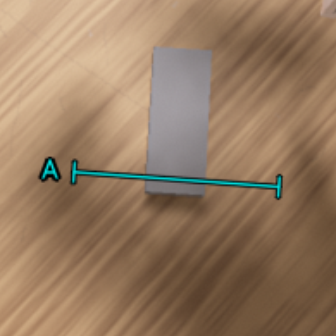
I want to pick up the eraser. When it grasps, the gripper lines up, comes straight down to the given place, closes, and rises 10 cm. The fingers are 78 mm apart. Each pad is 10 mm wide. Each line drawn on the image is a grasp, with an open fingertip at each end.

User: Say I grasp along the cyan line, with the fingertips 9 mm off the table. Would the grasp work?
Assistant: Yes.
